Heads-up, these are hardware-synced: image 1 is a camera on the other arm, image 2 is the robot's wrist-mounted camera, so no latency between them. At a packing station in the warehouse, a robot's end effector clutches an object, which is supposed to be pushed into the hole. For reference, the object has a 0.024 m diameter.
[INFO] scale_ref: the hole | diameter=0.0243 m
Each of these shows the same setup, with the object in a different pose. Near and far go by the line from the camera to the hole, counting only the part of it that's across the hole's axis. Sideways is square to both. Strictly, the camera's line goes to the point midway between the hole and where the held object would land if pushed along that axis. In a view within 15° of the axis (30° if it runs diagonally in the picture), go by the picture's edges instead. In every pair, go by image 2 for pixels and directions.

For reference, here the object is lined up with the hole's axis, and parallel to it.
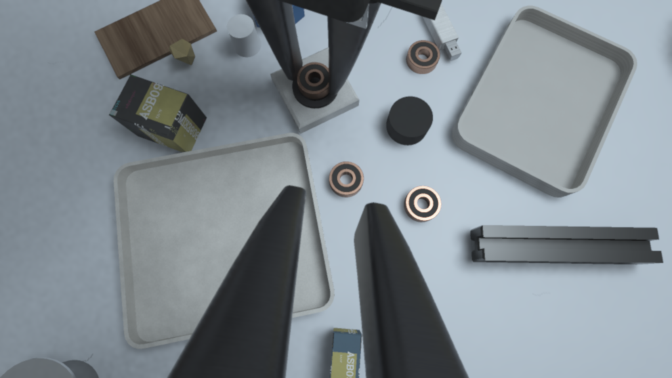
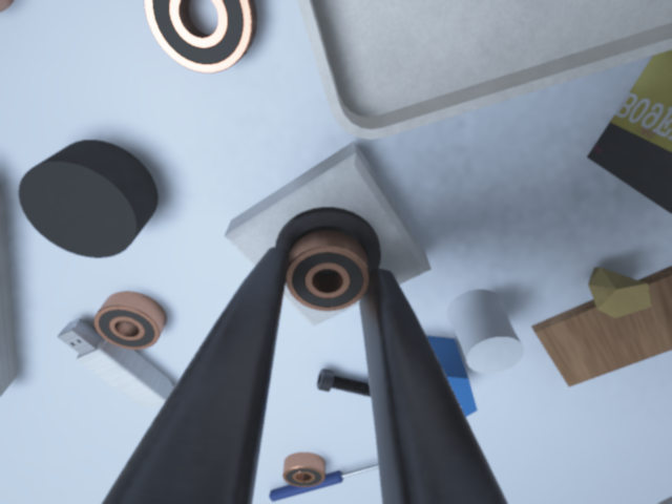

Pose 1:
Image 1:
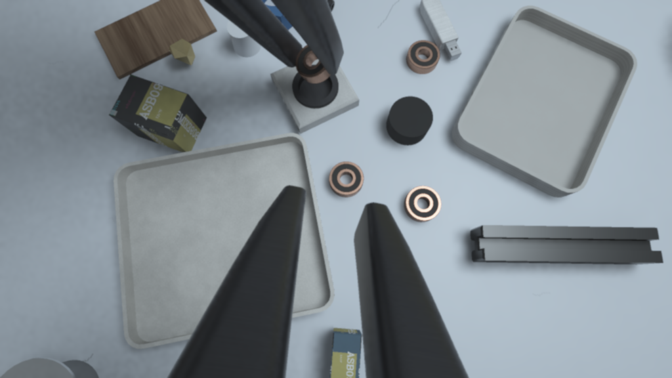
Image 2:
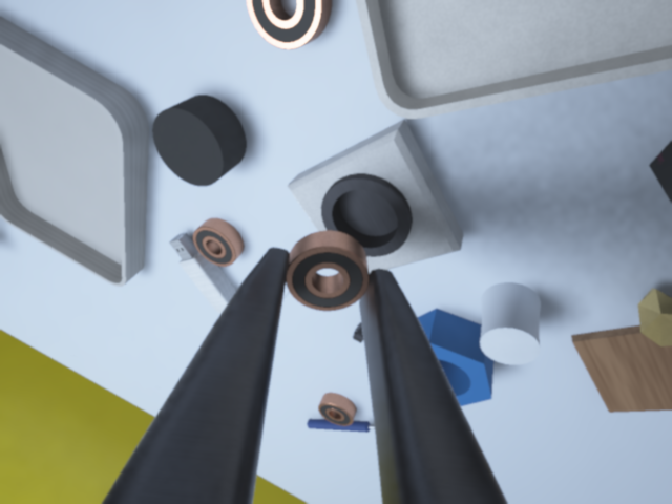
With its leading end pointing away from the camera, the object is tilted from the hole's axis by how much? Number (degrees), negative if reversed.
12
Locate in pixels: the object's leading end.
(327, 264)

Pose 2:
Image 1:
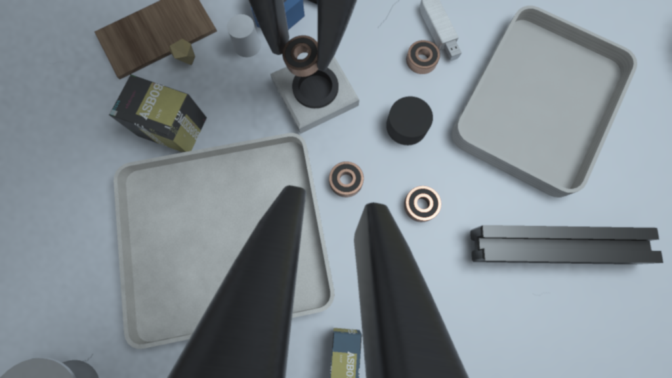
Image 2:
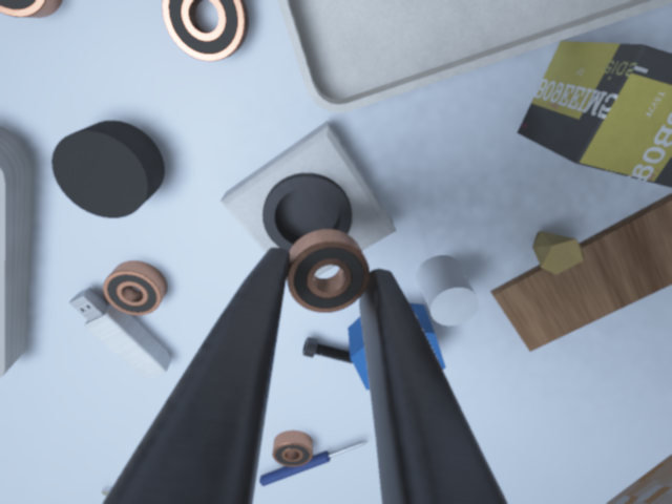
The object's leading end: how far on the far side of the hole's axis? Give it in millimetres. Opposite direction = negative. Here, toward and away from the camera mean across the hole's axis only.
2
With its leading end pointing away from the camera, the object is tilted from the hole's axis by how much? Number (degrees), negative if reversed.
3
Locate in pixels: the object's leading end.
(325, 265)
